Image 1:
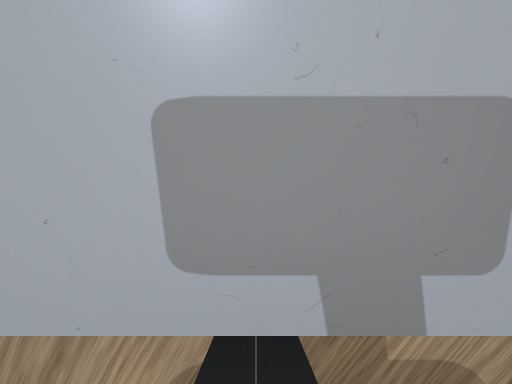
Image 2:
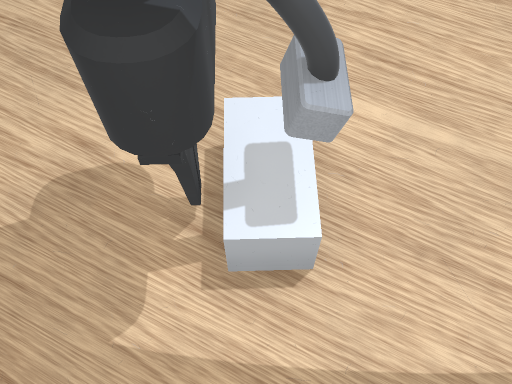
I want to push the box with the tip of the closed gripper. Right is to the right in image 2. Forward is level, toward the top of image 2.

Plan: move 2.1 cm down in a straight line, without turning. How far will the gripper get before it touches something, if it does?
About 1.3 cm
